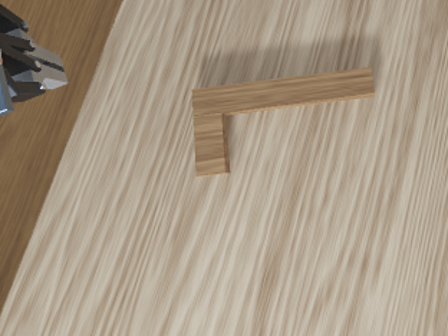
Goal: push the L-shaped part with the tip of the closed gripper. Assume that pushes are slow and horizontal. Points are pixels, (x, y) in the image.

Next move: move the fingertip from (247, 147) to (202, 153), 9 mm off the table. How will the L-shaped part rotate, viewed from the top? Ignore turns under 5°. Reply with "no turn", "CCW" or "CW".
CW
